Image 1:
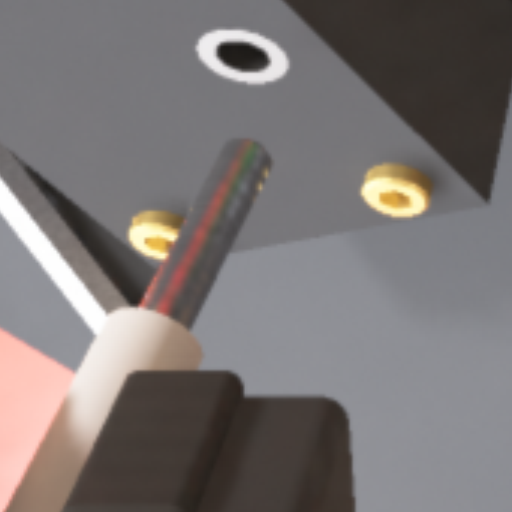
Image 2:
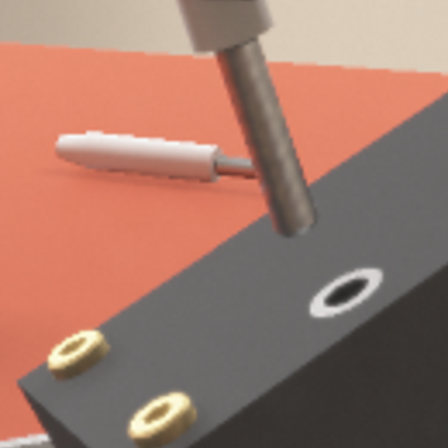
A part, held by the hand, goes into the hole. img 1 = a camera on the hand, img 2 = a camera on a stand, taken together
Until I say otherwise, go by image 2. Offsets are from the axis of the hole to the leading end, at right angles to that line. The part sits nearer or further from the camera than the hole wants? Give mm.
Nearer, 2.3 mm.
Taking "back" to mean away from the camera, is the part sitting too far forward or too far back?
too far forward
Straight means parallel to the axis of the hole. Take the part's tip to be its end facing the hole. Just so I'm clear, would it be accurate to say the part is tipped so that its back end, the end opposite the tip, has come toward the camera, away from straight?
No
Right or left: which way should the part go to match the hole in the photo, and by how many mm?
Right, 1.1 mm
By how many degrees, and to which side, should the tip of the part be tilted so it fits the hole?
9.2° to the right
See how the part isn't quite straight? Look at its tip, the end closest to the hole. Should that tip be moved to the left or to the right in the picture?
Right
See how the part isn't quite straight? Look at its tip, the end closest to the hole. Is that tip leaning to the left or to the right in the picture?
Left
